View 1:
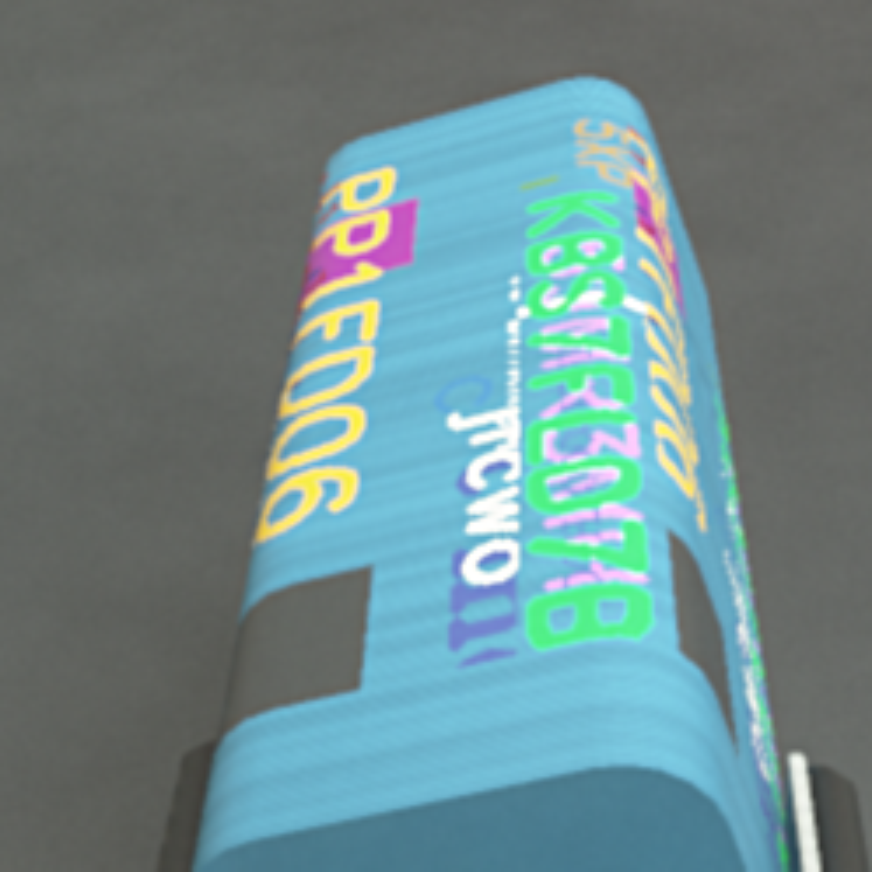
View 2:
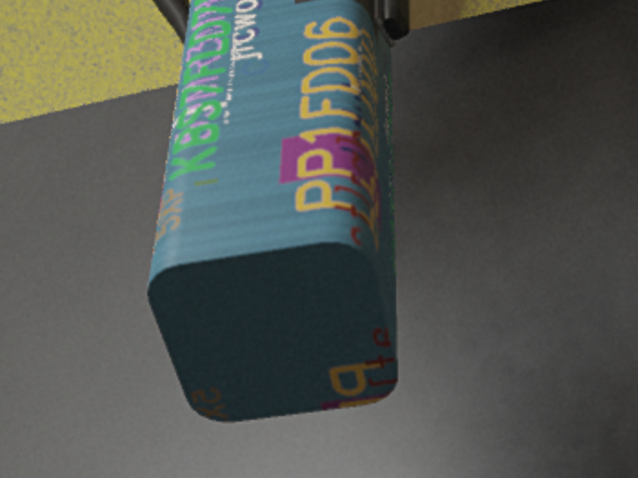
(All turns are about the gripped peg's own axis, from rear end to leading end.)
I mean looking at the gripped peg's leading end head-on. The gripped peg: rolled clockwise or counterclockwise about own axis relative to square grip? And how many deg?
18° clockwise
